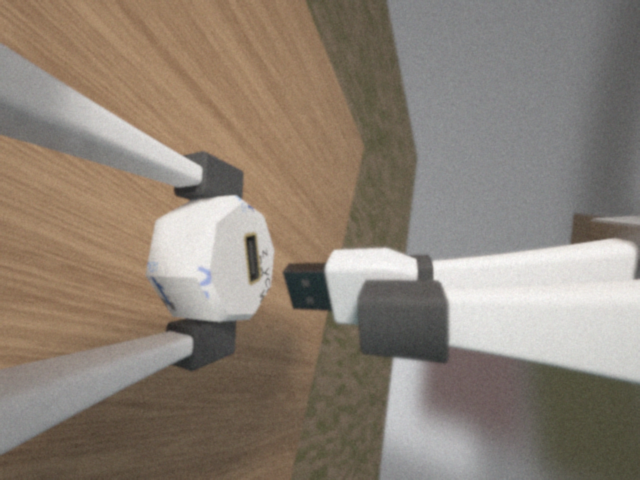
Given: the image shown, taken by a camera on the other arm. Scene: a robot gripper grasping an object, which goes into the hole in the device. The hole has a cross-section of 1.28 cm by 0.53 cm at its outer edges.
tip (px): (290, 286)
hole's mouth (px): (252, 258)
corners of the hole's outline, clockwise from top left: (245, 236), (255, 234), (259, 277), (250, 283)
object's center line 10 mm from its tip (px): (326, 287)
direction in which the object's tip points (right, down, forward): [-0.94, 0.03, 0.35]
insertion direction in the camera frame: [-0.95, 0.00, 0.31]

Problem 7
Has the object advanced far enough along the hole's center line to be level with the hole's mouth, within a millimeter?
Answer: no
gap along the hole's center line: 11.6 mm
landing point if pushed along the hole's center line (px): (252, 284)
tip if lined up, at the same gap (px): (290, 258)

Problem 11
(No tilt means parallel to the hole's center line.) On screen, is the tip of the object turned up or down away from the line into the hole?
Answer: down

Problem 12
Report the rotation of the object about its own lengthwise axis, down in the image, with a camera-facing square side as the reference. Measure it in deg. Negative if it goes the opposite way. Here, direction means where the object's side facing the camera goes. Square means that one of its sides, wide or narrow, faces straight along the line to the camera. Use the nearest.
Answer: 35.4

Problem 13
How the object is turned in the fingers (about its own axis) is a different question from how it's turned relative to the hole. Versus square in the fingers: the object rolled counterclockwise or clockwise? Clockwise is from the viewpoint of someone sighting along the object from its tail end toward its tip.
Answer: counterclockwise

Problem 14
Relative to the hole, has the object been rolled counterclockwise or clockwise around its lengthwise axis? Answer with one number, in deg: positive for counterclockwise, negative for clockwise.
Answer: 17.4

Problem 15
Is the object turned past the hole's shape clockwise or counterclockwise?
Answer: counterclockwise

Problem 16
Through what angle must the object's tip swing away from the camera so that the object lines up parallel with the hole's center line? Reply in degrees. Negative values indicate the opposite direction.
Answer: -2.3
